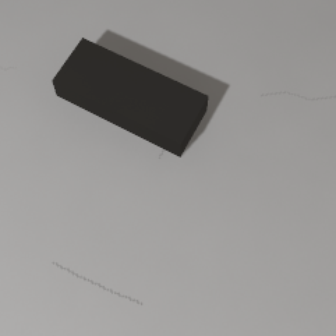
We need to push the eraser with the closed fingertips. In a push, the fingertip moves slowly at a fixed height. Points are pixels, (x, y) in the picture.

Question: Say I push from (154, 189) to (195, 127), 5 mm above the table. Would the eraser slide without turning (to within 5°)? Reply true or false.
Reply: false
